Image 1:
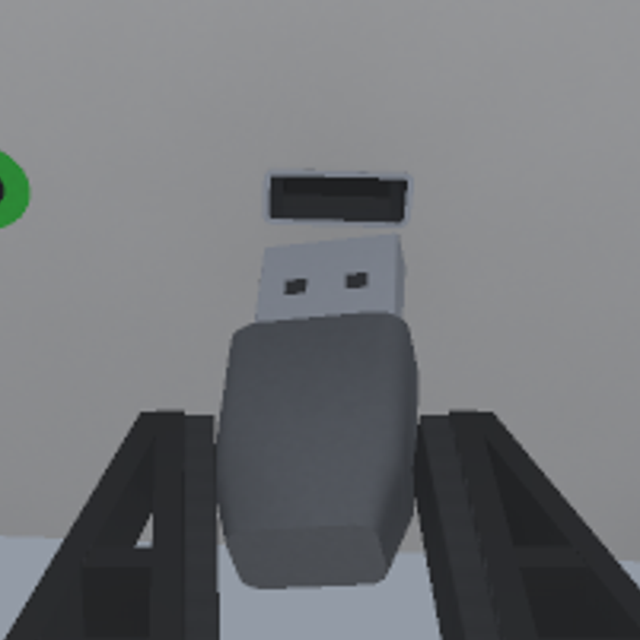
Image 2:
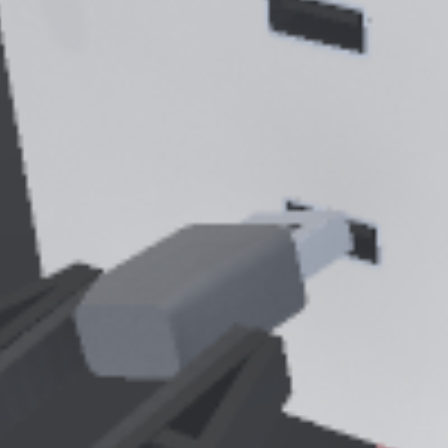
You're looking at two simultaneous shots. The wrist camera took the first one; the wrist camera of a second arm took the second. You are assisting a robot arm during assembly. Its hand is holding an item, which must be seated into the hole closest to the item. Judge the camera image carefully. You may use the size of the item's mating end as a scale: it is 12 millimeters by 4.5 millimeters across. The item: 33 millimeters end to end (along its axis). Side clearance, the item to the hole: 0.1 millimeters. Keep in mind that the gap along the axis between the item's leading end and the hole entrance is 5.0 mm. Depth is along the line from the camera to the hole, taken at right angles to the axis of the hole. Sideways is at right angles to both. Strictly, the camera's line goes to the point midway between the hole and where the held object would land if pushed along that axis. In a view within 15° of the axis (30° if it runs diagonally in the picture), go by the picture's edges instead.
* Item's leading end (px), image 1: (335, 257)
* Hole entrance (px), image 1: (337, 199)
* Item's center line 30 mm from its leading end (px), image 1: (309, 525)
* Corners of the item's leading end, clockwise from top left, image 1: (263, 245), (398, 230), (406, 268), (274, 281)
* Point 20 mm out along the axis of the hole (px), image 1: (339, 339)
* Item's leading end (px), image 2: (304, 230)
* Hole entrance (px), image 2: (332, 232)
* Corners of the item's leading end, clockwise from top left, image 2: (255, 211), (346, 209), (355, 249), (264, 250)
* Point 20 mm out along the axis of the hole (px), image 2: (224, 314)
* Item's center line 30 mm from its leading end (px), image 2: (145, 329)
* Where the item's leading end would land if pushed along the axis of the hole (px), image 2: (331, 211)
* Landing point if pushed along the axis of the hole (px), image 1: (334, 224)
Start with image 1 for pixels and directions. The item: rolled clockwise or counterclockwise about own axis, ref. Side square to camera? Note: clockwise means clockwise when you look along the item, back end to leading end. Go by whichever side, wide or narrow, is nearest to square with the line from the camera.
Counterclockwise
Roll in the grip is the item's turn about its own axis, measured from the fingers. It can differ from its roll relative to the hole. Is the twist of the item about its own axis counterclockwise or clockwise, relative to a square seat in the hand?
Counterclockwise
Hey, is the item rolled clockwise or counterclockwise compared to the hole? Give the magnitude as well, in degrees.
Counterclockwise, 14°
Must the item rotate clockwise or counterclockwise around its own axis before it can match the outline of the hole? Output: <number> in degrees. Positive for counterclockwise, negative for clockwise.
-14
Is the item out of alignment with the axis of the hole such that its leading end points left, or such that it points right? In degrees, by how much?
Right, 4°
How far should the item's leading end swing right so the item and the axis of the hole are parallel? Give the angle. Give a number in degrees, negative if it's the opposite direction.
-4
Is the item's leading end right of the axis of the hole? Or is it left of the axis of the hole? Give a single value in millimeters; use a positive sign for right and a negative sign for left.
-0.3
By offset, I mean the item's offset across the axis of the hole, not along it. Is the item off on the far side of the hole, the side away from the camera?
Yes
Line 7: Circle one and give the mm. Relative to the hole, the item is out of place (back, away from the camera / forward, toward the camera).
Back, away from the camera, 2.7 mm
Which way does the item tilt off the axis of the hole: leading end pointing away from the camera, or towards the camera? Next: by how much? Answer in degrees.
Towards, 7°
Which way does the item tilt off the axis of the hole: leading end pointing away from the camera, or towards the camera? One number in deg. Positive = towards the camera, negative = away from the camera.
7
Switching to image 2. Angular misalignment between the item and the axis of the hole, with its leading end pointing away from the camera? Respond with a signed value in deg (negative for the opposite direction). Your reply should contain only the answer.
8
